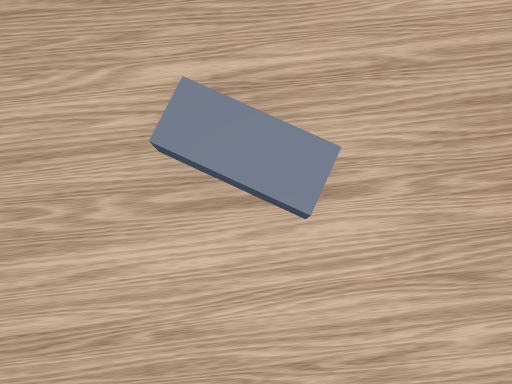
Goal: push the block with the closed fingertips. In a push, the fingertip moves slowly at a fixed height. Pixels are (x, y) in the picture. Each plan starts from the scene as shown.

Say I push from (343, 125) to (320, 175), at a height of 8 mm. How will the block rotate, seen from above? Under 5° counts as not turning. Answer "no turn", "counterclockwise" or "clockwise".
clockwise

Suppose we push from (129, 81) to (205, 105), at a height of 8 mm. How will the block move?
It slides, and turns clockwise by about 10° (seen from above).

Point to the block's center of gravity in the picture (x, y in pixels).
(245, 149)

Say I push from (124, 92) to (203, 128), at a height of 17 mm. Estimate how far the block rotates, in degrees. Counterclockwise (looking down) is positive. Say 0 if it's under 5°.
0

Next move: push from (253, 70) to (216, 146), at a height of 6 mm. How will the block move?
It slides, and turns counterclockwise by about 30° (seen from above).

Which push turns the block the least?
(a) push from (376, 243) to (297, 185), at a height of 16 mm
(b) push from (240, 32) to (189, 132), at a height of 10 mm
(a)

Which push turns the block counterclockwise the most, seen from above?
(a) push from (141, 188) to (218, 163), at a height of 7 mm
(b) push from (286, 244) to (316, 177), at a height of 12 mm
(b)

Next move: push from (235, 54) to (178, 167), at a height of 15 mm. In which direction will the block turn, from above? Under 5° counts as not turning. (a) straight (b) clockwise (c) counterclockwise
c

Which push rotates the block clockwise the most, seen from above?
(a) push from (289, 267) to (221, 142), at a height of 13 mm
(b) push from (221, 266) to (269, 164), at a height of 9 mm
(a)

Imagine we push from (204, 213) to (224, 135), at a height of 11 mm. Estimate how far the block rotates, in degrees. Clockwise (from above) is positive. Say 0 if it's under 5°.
38

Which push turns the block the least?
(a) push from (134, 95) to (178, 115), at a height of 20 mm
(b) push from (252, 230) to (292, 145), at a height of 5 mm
(a)
